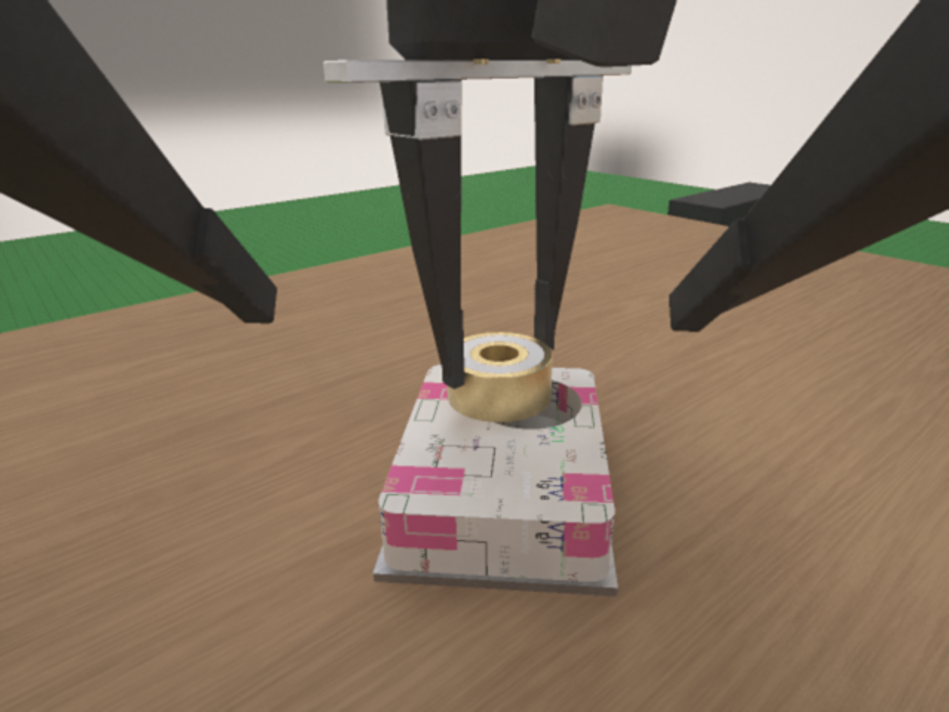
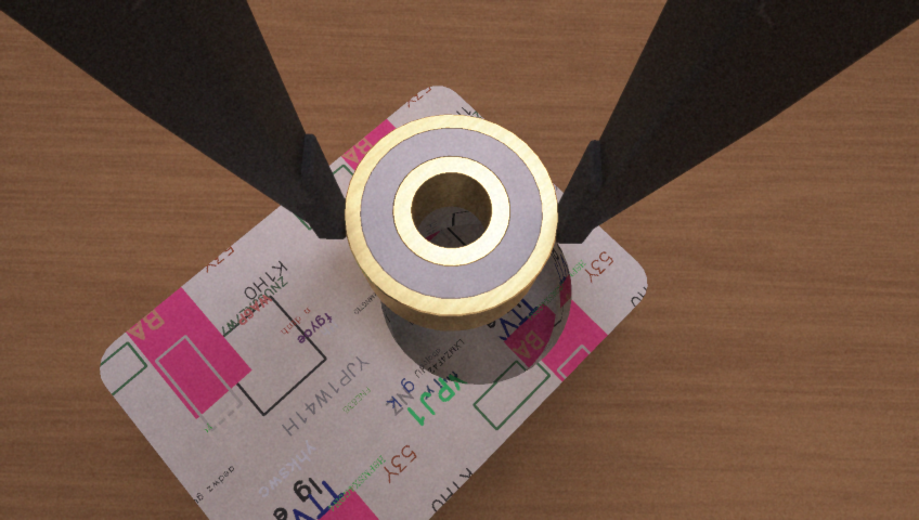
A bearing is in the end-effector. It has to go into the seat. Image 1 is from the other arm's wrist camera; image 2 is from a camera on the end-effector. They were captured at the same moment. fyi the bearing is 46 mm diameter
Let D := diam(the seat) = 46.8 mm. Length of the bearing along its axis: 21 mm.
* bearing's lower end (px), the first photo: [499, 395]
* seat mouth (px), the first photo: [528, 400]
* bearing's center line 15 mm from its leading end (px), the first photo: [499, 365]
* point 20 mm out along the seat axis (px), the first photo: [528, 359]
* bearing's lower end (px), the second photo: [451, 239]
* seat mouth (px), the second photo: [476, 286]
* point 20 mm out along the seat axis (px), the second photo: [480, 265]
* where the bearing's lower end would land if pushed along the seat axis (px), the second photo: [451, 239]
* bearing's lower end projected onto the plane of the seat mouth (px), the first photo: [499, 395]
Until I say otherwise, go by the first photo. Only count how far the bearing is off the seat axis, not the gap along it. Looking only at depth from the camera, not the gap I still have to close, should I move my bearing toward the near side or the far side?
Toward the near side.
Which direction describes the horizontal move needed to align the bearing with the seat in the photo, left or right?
Right
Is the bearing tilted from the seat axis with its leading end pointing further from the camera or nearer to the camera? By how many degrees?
0°
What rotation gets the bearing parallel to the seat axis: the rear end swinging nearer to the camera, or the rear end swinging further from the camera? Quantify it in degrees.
0°
